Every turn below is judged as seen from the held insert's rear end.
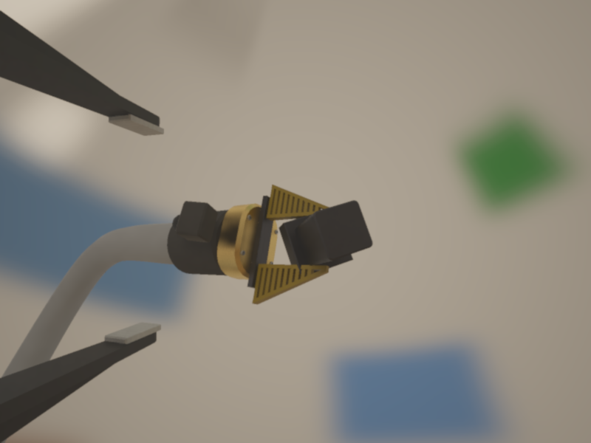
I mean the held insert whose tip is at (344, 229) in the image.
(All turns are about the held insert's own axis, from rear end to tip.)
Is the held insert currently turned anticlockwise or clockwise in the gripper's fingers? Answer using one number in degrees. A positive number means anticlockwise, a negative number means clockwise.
-27.7
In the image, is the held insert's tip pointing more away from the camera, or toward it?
toward
